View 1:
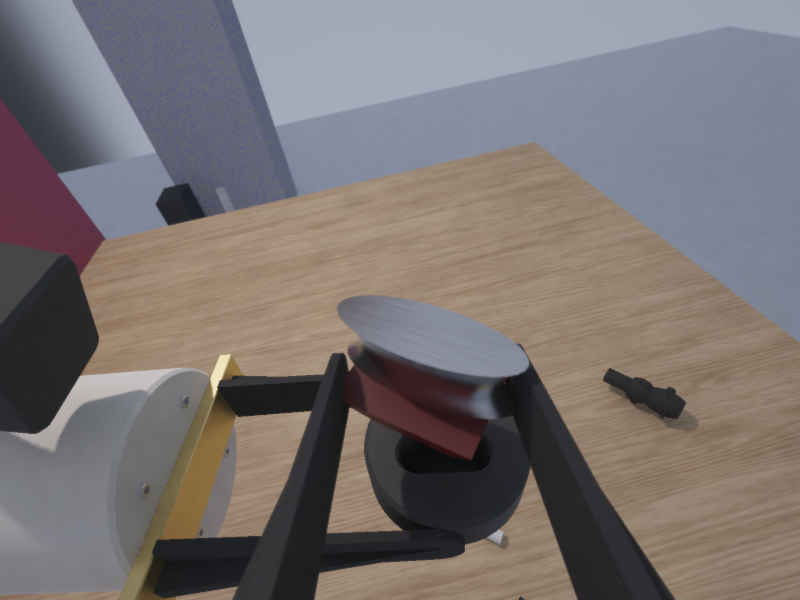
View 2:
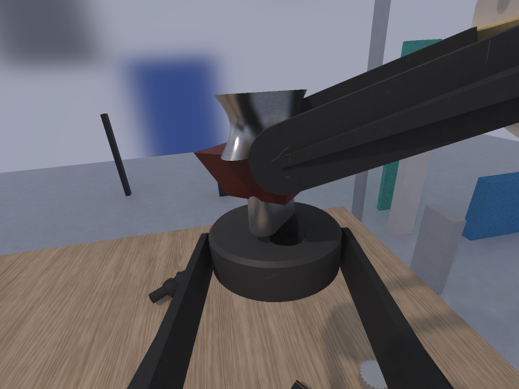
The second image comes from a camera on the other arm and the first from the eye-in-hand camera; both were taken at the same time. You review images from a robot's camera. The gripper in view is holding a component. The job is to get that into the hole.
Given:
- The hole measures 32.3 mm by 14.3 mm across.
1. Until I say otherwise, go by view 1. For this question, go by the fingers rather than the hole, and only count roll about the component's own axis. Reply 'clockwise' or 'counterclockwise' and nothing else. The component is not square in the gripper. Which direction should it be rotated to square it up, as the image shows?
counterclockwise
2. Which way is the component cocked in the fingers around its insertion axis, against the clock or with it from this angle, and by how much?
With the clock, 29°
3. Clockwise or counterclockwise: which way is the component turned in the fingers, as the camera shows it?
clockwise
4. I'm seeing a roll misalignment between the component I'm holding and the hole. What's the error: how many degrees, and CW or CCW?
29° CW
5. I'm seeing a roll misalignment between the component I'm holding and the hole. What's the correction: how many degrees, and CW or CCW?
29° CCW
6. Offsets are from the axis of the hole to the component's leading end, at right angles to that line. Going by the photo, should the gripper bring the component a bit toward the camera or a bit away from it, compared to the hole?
A bit toward the camera, 4.8 mm.
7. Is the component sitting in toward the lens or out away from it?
out
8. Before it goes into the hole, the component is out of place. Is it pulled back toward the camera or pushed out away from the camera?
Pushed out
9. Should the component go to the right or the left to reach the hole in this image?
The right
